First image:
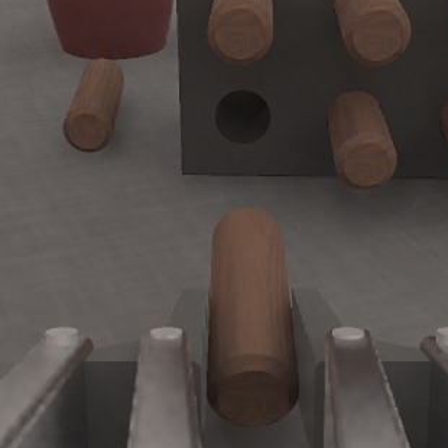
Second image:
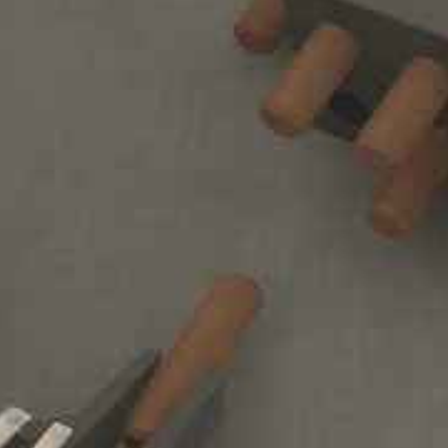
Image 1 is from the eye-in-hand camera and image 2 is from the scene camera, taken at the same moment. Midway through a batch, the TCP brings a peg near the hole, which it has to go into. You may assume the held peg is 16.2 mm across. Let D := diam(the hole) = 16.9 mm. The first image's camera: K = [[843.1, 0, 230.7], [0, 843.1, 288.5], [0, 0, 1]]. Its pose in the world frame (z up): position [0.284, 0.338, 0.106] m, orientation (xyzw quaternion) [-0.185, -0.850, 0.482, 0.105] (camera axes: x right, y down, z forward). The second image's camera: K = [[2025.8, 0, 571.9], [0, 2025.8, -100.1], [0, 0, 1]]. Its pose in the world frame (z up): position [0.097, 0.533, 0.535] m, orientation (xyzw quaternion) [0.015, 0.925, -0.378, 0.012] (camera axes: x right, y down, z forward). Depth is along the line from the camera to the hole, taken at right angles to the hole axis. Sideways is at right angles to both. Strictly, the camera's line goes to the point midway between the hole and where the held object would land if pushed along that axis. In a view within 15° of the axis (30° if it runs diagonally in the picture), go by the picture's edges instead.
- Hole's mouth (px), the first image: (242, 117)
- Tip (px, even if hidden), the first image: (247, 235)
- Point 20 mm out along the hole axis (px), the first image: (241, 141)
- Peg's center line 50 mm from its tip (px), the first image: (252, 366)
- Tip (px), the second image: (243, 285)
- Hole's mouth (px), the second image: (349, 109)
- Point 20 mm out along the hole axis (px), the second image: (317, 154)
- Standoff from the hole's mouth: 70 mm
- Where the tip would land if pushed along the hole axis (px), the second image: (358, 119)
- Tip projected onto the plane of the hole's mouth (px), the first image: (252, 129)
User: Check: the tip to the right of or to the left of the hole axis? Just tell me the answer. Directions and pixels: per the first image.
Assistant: Right
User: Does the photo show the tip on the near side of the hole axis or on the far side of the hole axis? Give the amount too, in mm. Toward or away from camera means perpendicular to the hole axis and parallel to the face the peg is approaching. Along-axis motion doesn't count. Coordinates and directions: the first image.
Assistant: Far side, 4 mm
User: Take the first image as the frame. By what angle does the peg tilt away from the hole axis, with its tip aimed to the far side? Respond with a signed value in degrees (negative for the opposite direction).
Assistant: -0.8
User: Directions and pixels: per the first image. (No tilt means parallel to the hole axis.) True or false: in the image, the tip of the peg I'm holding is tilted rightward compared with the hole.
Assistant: False
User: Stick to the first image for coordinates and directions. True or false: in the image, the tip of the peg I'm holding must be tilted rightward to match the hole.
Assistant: True
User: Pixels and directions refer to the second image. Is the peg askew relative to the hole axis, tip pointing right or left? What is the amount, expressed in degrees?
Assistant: Left, 2.3°
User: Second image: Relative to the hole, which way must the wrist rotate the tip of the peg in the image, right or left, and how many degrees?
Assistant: Right, 2.3 degrees
